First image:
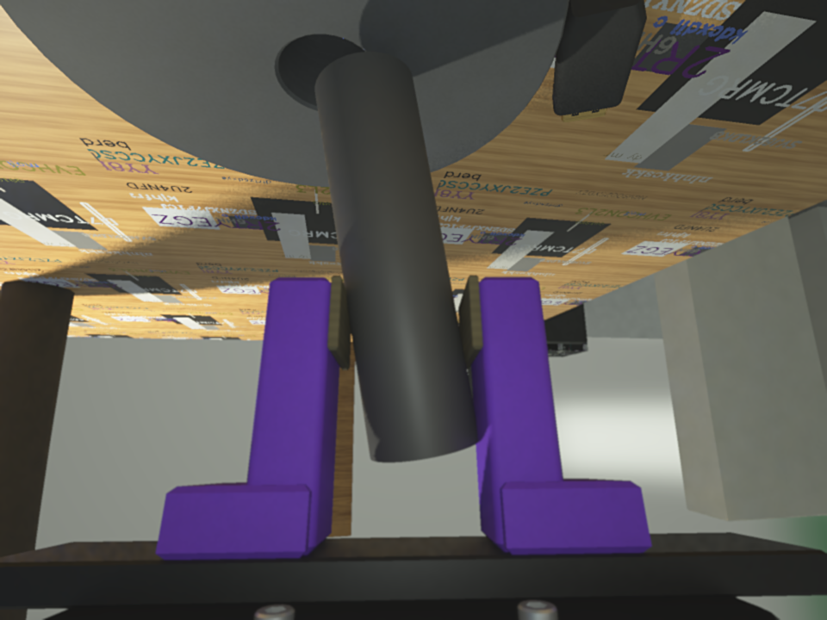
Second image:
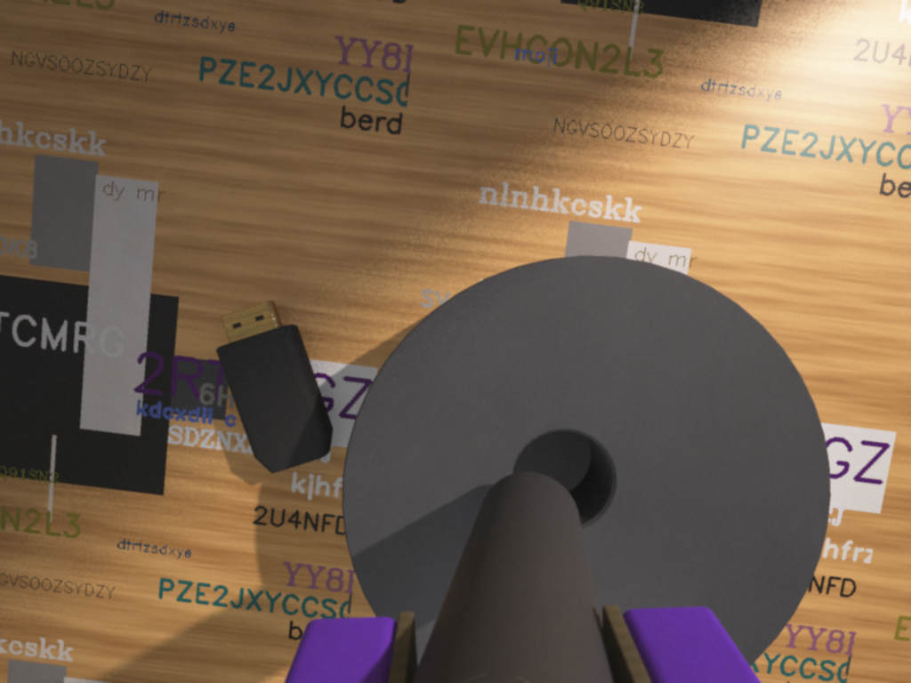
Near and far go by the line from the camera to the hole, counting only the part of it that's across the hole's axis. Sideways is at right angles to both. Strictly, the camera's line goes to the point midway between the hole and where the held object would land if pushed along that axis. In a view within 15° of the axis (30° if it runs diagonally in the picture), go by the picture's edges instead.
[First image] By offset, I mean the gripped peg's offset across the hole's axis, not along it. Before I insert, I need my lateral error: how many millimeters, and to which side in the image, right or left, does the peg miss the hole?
8.4 mm, right
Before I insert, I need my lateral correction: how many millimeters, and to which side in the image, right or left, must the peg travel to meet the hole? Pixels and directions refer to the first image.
8.4 mm, left
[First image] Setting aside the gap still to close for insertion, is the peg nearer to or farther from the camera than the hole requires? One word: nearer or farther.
nearer
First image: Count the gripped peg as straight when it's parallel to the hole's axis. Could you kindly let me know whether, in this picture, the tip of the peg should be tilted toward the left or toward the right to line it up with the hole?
The tip should be tilted toward the right.
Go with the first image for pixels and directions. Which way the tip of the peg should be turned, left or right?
It should be turned to the right.
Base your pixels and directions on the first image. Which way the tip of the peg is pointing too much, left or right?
It points too much to the left.
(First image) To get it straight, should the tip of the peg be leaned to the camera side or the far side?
Lean it 3° to the far side.
